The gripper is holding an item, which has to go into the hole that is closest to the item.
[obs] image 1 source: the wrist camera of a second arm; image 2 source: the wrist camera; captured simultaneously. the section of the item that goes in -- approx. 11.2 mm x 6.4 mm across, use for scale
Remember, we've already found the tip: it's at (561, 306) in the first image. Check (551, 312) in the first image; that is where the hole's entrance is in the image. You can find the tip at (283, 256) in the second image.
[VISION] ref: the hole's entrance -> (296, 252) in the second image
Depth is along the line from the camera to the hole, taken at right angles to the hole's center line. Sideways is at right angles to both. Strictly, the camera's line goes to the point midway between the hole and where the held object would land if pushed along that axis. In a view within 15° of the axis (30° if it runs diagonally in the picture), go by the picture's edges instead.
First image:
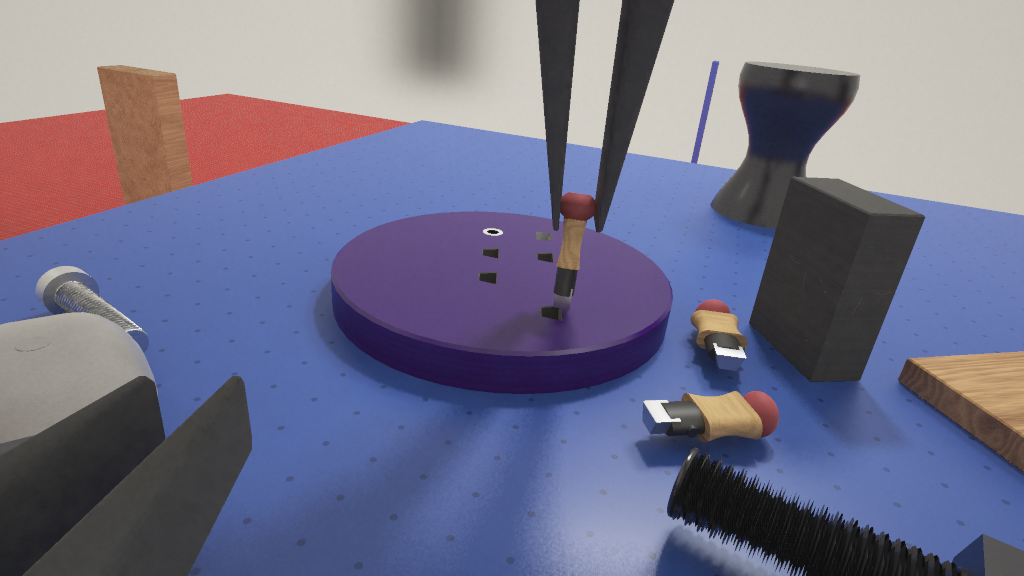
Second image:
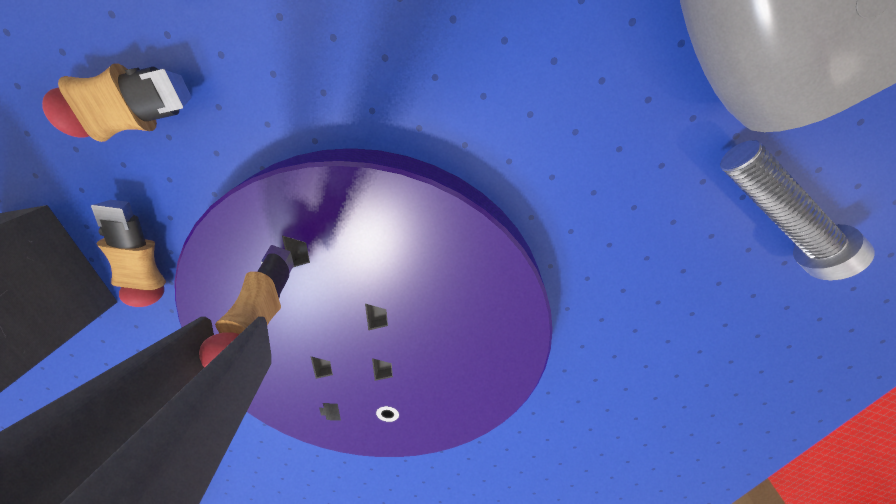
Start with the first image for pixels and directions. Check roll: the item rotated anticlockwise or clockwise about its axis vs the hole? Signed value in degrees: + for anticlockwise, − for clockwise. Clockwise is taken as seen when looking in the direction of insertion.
-7.4

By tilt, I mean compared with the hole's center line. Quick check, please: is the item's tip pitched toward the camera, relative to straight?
Yes

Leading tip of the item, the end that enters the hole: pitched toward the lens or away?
Toward the lens

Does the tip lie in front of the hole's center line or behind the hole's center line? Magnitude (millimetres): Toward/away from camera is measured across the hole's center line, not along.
0.8 mm behind

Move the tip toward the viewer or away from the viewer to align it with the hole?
toward
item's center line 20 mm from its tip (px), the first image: (569, 256)
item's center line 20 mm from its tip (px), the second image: (259, 301)
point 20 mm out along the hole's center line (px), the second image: (273, 283)
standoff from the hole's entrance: 2.7 mm
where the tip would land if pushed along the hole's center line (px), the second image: (286, 253)
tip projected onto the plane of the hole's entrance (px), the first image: (560, 312)

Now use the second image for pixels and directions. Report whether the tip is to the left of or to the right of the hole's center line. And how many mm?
2.7 mm left
